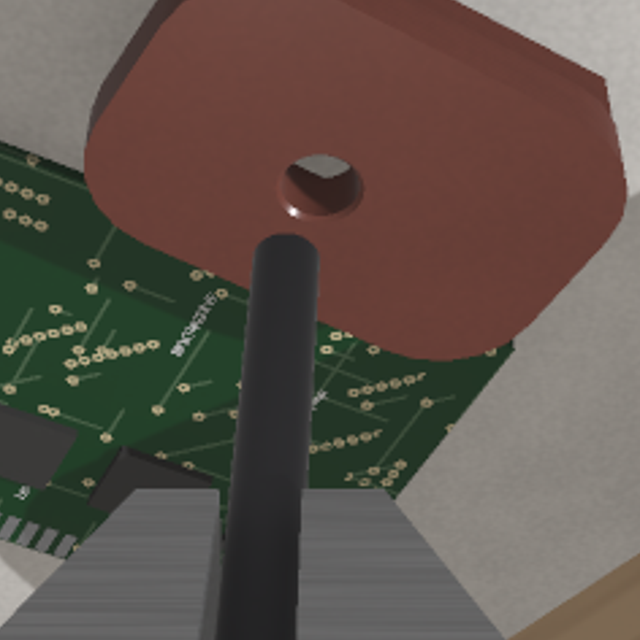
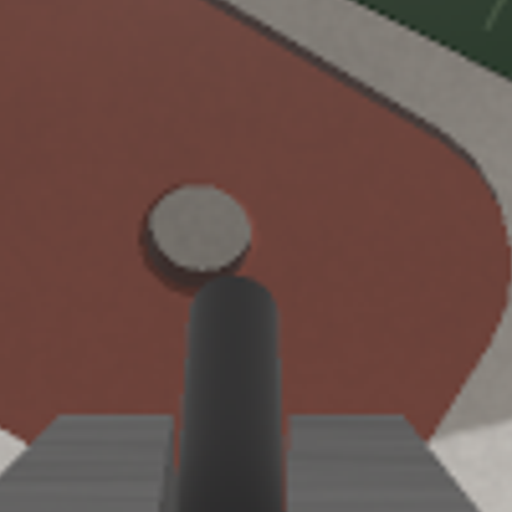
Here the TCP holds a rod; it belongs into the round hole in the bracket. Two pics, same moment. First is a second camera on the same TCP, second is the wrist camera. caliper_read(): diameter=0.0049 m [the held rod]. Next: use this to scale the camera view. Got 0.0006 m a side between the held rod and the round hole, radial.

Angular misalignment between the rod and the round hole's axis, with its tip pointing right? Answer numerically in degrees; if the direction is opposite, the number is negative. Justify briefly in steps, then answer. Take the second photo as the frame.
Tip at [233, 318]
20 mm back along its center line: [231, 449]
If it were straight, that would be at [220, 421]
The difference has a component of 10.5 px right
At about 21.21 px/mm, that's 10.5 / 21.21 = 0.5 mm
Its tail end leans asin(0.5 / 20) = 1° that way, so its tip points left
So: -1
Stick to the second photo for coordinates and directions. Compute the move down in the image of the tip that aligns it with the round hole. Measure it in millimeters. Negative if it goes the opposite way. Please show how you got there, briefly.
Tip at [233, 318], round hole at [198, 238]
Gap along the axis ≈ 10.8 mm
Pushed straight in, it lands at [239, 273]
Its miss has a component of 35.1 px down in the image
Scale that way ≈ 16.79 px/mm
Offset = 35.1 / 16.79 = 2.1 mm
So: -2.1
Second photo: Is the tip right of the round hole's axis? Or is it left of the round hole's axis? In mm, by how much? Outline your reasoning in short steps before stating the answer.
Tip at [233, 318], round hole at [198, 238]
Gap along the axis ≈ 10.8 mm
Pushed straight in, it lands at [239, 273]
Its miss has a component of 40.7 px right
Scale that way ≈ 17.17 px/mm
Offset = 40.7 / 17.17 = 2.4 mm
So: 2.4 mm right
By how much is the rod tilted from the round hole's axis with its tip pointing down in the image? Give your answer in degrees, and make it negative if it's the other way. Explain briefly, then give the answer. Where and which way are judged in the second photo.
Tip at [233, 318]
20 mm back along its center line: [231, 449]
If it were straight, that would be at [220, 421]
The difference has a component of 28.3 px down in the image
At about 20.53 px/mm, that's 28.3 / 20.53 = 1.4 mm
Its tail end leans asin(1.4 / 20) = 4° that way, so its tip points up in the image
So: -4
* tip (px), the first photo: [286, 259]
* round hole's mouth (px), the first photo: [320, 189]
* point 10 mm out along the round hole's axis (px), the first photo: [318, 273]
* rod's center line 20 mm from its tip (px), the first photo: [271, 445]
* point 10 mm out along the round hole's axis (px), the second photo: [190, 277]
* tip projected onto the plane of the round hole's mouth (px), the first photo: [289, 168]
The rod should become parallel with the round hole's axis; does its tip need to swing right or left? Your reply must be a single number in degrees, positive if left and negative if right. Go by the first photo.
2
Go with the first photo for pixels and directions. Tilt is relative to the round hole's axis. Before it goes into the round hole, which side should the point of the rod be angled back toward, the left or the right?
It should be angled back toward the left.
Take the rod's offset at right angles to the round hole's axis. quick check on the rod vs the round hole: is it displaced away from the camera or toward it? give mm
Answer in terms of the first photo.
toward the camera, 2.0 mm
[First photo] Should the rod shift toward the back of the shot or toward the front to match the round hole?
Toward the back
